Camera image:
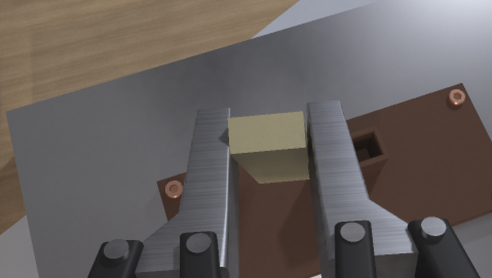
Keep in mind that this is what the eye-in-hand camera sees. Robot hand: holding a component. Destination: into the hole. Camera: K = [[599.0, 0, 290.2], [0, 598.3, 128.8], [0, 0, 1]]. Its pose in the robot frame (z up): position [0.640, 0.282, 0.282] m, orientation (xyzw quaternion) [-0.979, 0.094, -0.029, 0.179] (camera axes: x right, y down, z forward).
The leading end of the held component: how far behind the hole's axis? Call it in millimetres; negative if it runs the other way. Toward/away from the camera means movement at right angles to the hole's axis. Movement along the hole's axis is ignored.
-15.4
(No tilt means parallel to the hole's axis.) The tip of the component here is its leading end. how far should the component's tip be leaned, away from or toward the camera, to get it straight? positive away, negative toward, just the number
-10°
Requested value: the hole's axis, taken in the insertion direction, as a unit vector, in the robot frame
[0.00, 0.00, -1.00]
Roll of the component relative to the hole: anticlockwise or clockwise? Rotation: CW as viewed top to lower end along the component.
clockwise
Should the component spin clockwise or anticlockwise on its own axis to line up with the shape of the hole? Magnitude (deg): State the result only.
anticlockwise, 15 degrees
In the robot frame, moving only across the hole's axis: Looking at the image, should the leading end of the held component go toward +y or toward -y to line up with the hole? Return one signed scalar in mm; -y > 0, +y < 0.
-5.2
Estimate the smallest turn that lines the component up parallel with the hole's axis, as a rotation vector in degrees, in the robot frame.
[-8, 6, 0]
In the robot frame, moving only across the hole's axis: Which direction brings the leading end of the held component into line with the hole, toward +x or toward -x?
+x
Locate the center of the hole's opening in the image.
x=354, y=150
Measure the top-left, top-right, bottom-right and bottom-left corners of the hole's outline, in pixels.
x=326, y=147, x=373, y=131, x=382, y=154, x=335, y=169
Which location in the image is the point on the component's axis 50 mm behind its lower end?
x=270, y=140
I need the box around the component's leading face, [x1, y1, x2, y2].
[257, 153, 312, 183]
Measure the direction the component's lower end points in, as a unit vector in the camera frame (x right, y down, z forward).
[0.06, 0.20, 0.98]
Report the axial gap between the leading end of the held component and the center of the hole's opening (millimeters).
11.2 mm
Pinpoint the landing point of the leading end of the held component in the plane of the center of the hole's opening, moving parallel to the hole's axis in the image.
x=284, y=178
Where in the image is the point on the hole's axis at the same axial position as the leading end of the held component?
x=358, y=139
